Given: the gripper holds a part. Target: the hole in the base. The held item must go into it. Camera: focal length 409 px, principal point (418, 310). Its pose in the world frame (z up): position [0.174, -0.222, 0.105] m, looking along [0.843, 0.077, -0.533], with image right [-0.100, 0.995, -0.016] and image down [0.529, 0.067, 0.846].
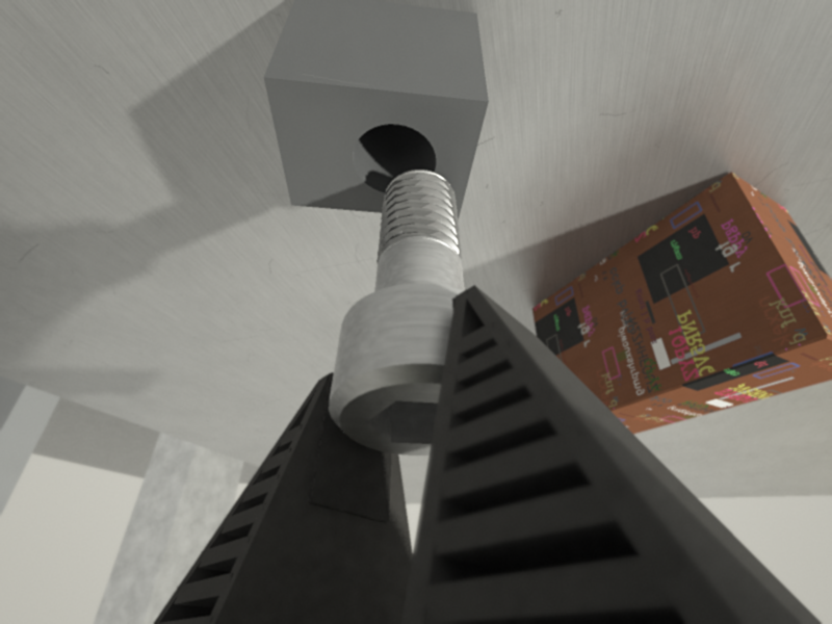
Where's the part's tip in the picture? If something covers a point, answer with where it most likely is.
(419, 200)
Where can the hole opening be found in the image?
(394, 162)
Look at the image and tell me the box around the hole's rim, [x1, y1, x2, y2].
[352, 123, 436, 194]
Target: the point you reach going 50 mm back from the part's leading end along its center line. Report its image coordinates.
(420, 409)
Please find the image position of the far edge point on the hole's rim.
(394, 194)
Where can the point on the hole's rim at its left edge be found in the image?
(352, 159)
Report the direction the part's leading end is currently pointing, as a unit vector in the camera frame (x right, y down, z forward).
[0.00, -0.76, 0.66]
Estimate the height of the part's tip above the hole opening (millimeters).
2.3 mm
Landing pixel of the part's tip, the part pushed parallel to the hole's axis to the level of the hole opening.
(419, 193)
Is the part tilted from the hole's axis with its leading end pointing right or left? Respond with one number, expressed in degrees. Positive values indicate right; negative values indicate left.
-0.4
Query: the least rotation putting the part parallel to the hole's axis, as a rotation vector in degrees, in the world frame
[0, 9, 0]
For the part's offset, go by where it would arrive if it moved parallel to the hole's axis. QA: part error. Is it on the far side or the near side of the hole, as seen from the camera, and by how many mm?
Far side, 7.8 mm
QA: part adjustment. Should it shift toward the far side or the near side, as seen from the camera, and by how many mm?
Near side, 7.8 mm
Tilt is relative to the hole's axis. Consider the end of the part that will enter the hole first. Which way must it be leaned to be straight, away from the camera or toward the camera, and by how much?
Toward the camera, 8.8°
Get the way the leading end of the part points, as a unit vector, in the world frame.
[0.15, 0.00, -0.99]
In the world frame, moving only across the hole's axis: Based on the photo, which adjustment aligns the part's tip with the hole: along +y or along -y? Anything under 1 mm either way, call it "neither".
-y
